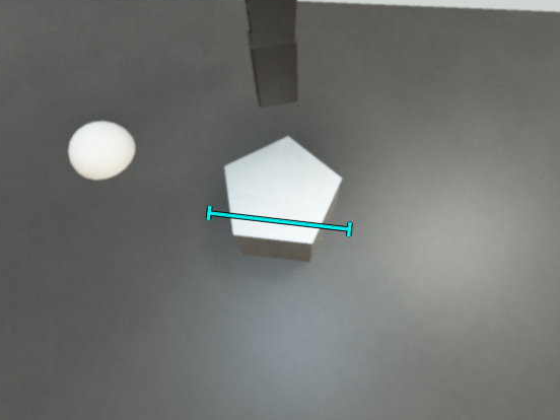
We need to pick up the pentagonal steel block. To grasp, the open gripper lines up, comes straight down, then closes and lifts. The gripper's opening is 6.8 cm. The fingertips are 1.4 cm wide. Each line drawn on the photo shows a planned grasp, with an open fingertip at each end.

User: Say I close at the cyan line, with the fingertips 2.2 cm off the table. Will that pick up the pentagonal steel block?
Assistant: Yes
